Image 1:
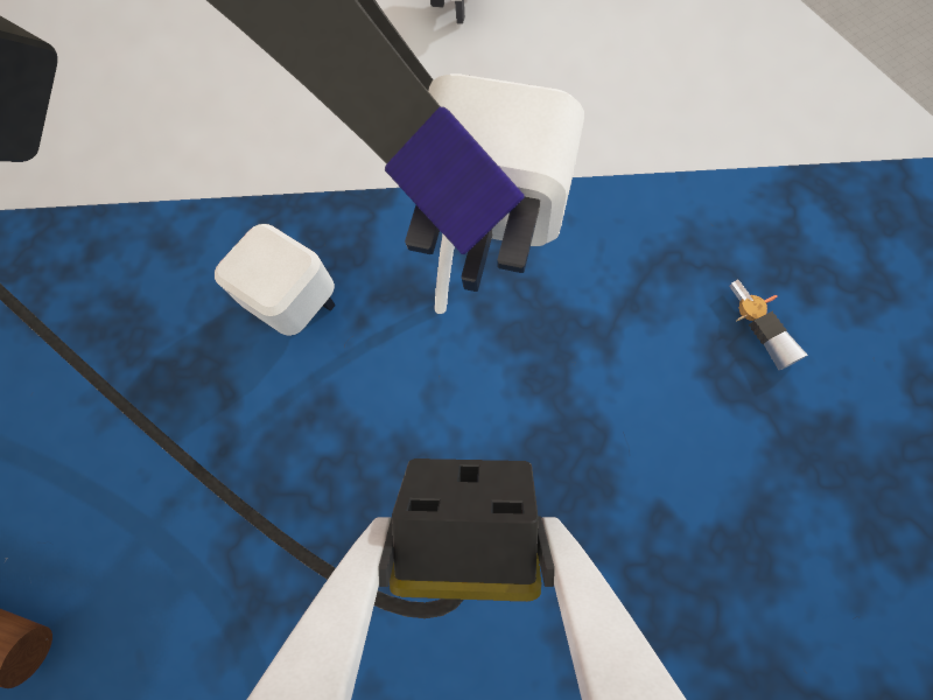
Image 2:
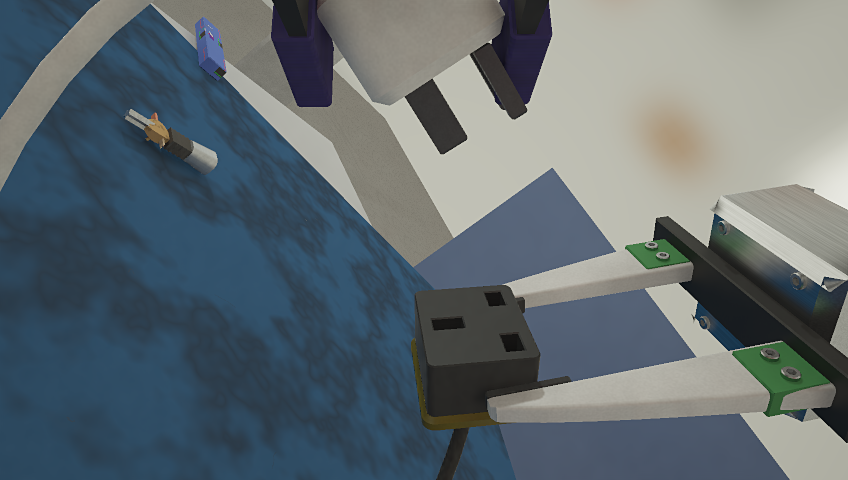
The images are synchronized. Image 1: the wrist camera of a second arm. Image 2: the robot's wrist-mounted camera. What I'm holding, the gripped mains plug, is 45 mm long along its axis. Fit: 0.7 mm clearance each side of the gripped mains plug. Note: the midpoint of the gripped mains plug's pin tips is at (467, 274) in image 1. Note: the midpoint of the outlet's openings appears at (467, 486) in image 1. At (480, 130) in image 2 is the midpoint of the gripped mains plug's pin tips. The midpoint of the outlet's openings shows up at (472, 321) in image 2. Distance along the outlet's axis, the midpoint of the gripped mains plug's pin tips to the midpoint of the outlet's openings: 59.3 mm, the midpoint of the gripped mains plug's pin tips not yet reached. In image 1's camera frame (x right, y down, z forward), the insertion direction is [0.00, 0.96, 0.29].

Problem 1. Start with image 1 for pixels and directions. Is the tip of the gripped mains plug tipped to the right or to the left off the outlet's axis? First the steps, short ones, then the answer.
Tip at (467, 274)
30 mm back along its center line: (495, 169)
If it were straight, that would be at (466, 146)
The difference has a component of 30.2 px to the right
At about 4.06 px/mm, that's 30.2 / 4.06 = 7.4 mm
Its back end leans asin(7.4 / 30) = 14° that way, so its tip points to the left
Answer: left

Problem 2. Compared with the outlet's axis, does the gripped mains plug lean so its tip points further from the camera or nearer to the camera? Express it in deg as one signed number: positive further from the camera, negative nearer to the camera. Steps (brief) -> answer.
If it were straight, the gripped mains plug would be seen about 81° from end-on
It's seen about 111° from end-on
Its back end leans 111 - 81 = 30° further from the camera, so its tip points nearer to the camera
Answer: -30

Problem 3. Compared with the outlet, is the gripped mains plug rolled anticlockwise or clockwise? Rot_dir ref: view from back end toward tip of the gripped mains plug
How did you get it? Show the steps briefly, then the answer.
Across its tip, its midline runs from (412, 263) to (523, 286)
Matched to the outlet, that would run from (411, 261) to (522, 288)
So it's rolled about 5° clockwise
Answer: clockwise

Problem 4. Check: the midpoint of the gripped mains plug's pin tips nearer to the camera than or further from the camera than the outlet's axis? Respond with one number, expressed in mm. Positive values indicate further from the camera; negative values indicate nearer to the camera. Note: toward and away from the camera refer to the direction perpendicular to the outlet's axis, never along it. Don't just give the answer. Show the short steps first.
Image 1: tip at (467, 274), outlet at (467, 486)
Image 2: tip at (480, 130), outlet at (472, 321)
Let g be the gap along the axis, d the offset away from image 1's camera, and s the offset to the right in image 1
s ≈ 0.1 mm
In image 1 it looks 51.0 mm out along the axis: 0.86 g + 0.51 d = 51.0
In image 2 it looks 0.0 mm across the axis (right is positive): -0.96 d - 0.27 s = 0.0
Solving: g = 59.3 mm, d = 0.0 mm
Answer: 0.0
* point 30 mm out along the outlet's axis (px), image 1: (466, 385)
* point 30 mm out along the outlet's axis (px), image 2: (476, 233)
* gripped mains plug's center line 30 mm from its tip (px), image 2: (416, 22)
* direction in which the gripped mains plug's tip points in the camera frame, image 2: [0.53, 0.81, 0.26]
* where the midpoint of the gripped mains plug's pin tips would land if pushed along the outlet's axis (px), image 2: (472, 320)
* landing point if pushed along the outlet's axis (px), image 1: (467, 486)

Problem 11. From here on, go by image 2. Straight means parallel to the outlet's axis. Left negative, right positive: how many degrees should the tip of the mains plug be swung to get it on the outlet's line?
-33°
